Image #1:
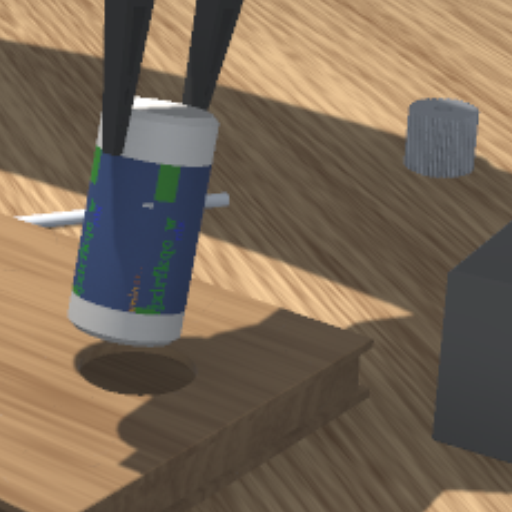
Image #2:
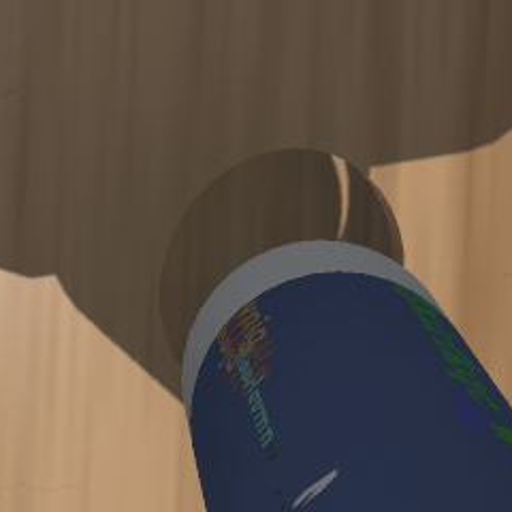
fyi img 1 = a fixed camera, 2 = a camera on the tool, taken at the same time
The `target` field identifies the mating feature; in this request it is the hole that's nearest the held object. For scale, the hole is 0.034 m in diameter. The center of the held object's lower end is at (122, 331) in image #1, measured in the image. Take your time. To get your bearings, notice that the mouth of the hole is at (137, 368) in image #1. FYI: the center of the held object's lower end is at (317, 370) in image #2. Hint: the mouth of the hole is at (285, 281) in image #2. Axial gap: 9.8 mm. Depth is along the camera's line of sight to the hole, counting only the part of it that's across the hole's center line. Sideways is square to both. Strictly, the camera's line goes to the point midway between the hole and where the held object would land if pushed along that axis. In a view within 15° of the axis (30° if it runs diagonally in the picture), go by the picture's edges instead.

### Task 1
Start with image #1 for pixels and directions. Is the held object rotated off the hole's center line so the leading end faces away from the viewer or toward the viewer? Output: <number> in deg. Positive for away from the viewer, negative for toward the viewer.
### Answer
-11
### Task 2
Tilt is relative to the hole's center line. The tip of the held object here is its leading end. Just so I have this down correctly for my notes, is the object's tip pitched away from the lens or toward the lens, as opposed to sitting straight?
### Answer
Toward
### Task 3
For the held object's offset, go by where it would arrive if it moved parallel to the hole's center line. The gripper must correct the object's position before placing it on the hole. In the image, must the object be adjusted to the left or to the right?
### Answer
To the right
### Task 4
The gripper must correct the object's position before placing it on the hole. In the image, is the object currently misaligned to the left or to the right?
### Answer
To the left
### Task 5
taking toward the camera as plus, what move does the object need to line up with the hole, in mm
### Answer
+4 mm
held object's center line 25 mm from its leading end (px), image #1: (137, 247)
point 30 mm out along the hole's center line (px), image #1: (140, 273)
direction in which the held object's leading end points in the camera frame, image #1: [-0.14, 0.97, 0.21]
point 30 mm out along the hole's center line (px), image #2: (415, 420)
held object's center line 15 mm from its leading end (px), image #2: (351, 449)
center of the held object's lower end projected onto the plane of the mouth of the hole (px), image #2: (280, 327)
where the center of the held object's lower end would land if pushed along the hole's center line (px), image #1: (121, 361)
